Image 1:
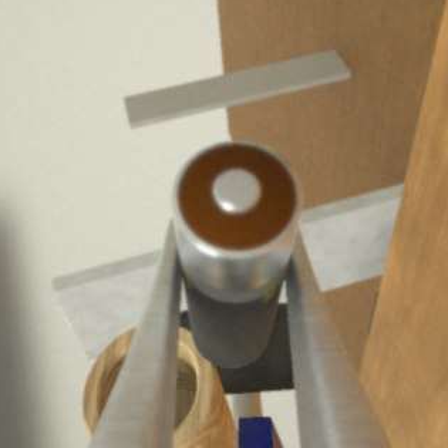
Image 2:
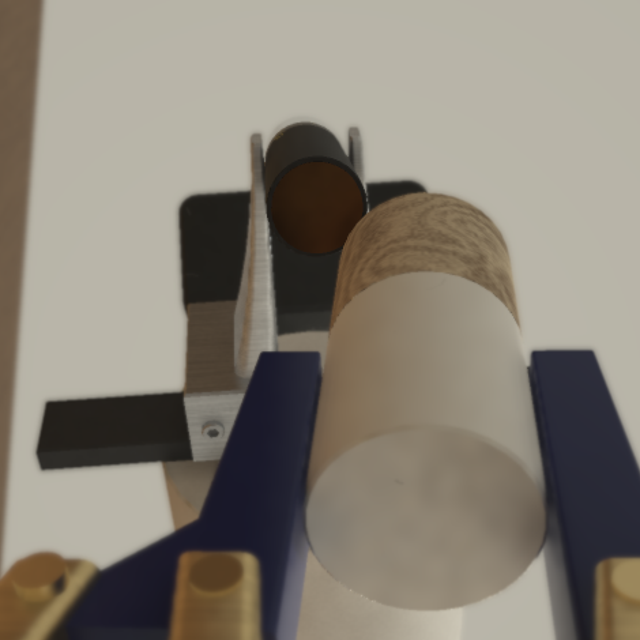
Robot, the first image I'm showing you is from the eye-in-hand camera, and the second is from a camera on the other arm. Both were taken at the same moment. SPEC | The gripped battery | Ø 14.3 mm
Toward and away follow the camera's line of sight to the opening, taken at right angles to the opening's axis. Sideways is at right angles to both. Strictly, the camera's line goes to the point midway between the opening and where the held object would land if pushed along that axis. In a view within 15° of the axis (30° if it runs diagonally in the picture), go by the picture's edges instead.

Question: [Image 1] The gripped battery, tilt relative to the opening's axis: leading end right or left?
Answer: left

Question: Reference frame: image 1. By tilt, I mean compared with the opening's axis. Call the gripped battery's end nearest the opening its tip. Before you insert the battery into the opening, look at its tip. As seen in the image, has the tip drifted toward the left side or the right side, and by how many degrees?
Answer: The left side, 3 degrees

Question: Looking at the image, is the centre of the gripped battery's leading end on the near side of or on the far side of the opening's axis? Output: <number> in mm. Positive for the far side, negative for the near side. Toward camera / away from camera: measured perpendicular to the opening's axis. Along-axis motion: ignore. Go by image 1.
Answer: +1.4

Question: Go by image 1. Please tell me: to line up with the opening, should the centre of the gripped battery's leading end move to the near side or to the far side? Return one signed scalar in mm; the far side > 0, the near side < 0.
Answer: -1.4

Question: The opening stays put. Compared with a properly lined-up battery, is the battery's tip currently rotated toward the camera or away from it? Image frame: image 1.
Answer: The tip is rotated 15° away from the camera.

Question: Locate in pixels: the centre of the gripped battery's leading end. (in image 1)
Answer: [230, 326]

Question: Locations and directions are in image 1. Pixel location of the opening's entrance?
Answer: [148, 386]

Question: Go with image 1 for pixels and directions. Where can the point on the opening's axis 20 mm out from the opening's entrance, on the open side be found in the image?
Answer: [117, 330]

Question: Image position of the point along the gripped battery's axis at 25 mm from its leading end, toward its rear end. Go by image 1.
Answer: [233, 276]

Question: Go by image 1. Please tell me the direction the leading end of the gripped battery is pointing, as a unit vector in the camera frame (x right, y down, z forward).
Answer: [0.00, 0.60, 0.80]

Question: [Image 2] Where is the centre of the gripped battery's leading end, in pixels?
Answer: [317, 208]

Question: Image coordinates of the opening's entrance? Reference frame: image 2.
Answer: [424, 271]

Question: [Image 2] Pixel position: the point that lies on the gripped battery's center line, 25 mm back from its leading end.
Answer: [308, 178]

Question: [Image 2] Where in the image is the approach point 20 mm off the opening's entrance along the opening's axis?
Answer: [424, 212]

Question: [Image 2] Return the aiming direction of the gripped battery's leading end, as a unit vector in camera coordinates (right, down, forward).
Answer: [0.05, 0.38, -0.92]

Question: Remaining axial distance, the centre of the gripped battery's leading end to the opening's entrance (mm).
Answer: 3.2 mm

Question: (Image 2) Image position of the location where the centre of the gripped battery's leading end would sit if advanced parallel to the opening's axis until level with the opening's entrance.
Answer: [315, 217]

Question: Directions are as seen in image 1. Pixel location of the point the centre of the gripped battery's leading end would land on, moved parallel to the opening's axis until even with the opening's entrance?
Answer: [233, 334]
